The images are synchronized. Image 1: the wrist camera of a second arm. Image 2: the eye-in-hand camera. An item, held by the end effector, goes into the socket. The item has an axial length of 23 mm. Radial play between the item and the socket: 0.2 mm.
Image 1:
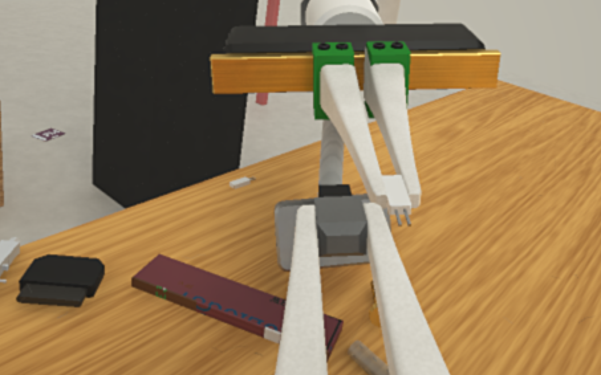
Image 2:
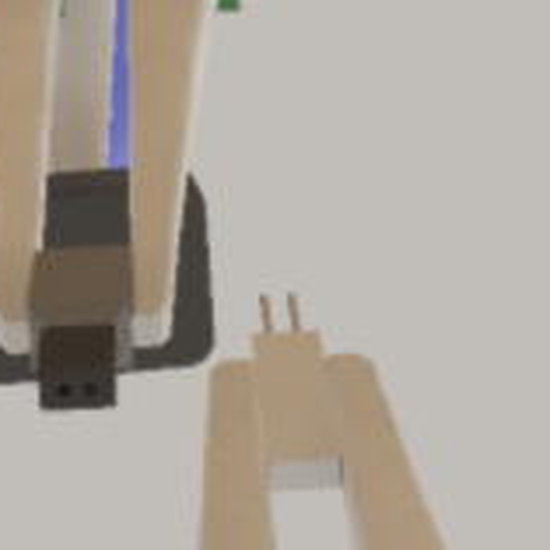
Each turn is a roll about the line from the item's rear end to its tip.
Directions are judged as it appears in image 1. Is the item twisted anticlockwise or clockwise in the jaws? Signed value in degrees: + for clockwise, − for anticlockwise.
0

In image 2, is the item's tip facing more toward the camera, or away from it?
away

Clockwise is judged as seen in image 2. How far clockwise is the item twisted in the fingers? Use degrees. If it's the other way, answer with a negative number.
0

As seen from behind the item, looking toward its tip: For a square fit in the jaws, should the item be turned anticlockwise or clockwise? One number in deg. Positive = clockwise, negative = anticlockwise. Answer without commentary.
0
